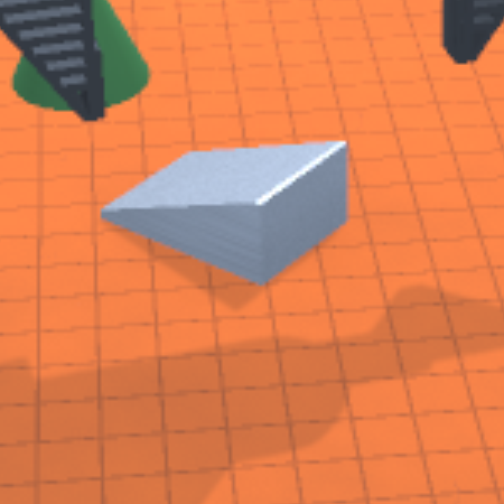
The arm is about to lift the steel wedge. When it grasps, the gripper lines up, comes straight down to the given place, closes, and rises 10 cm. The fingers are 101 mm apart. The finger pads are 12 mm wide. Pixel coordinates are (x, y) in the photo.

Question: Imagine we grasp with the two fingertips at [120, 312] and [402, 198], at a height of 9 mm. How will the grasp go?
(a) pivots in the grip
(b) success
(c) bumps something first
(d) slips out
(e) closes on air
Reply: d
